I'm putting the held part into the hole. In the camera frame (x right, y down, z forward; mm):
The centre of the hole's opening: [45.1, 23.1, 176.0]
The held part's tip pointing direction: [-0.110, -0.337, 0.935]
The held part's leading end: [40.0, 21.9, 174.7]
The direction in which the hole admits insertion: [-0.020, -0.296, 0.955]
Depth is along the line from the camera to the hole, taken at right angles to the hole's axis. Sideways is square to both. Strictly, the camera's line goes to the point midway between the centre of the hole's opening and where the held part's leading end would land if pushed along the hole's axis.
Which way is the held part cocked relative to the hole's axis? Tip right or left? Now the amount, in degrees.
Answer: left, 3 degrees

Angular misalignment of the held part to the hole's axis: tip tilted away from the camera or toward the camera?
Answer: toward

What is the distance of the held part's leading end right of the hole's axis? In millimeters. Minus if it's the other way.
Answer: -4

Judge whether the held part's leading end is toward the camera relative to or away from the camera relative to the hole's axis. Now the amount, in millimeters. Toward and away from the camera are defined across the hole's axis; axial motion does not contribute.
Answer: toward, 4 mm
